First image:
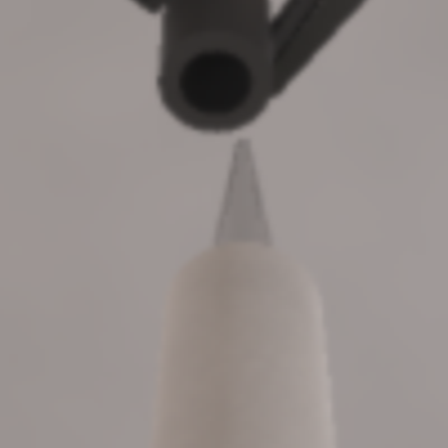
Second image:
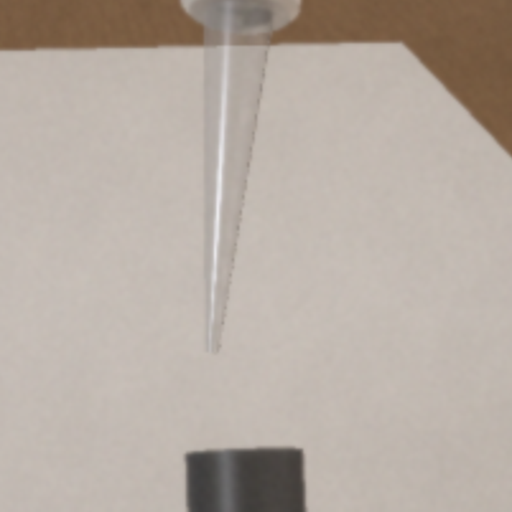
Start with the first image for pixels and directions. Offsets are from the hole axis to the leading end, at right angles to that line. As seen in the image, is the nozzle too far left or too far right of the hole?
Too far right
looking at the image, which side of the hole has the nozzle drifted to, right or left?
right
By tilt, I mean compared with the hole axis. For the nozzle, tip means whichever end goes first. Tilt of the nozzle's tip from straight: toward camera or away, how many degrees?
Away, 10°
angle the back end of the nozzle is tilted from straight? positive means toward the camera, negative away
+10°
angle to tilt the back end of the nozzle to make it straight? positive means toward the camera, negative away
-10°
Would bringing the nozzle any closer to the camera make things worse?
No
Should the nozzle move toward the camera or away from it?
toward
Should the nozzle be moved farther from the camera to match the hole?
No
